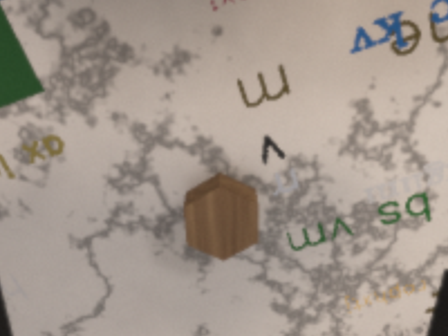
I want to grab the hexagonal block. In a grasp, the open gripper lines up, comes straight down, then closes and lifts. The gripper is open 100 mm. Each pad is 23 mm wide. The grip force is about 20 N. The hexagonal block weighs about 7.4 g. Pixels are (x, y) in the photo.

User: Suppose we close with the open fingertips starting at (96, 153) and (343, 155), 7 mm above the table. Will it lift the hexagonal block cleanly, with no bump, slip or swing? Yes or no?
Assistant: No
